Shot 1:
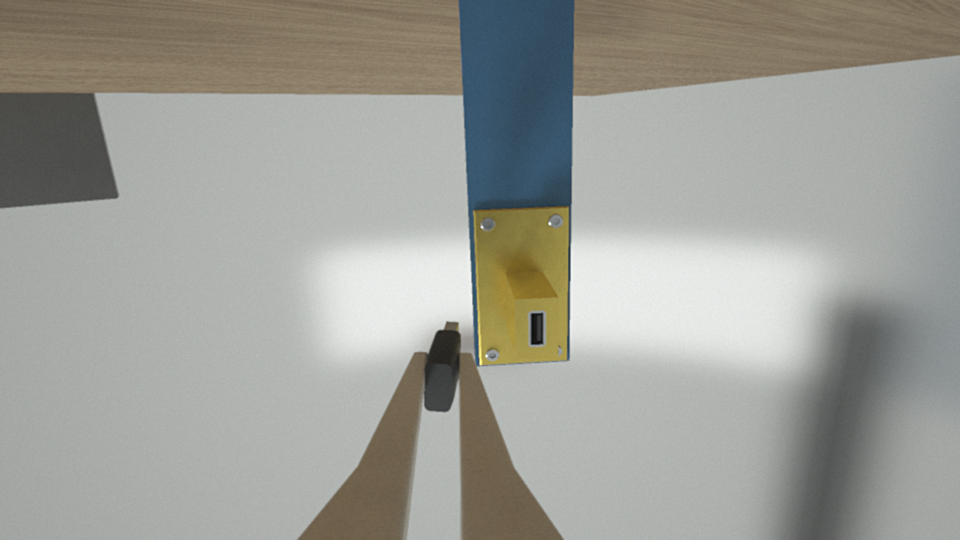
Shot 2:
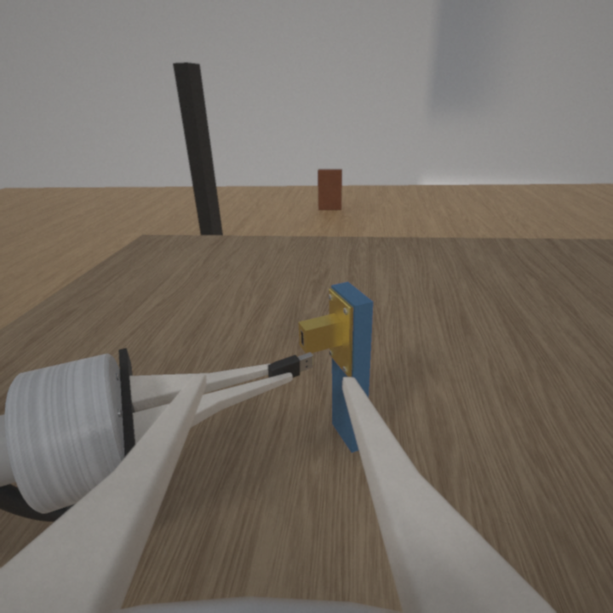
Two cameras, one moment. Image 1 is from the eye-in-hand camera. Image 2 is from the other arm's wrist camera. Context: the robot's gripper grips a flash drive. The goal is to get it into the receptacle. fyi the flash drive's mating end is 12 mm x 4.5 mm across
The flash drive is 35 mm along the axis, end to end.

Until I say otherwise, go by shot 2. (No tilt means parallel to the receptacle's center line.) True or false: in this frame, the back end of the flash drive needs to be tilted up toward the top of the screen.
True

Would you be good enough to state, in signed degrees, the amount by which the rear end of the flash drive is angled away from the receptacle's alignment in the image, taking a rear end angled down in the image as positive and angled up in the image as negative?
+4°

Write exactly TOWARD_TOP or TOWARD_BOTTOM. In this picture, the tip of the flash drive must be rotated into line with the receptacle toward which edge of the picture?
TOWARD_BOTTOM

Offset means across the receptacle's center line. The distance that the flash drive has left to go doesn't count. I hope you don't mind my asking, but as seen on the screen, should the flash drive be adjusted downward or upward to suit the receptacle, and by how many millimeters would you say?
Upward, 18 mm

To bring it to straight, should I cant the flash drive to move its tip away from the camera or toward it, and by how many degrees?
Tip toward the camera, 5°

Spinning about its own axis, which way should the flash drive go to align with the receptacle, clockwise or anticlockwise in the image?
It should go anticlockwise.

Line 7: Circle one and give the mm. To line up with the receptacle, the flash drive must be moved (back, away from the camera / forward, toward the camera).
Back, away from the camera, 24 mm

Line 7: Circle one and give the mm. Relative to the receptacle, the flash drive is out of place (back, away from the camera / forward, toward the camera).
Forward, toward the camera, 24 mm

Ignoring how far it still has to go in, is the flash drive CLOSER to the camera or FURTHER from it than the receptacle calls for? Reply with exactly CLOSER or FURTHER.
CLOSER
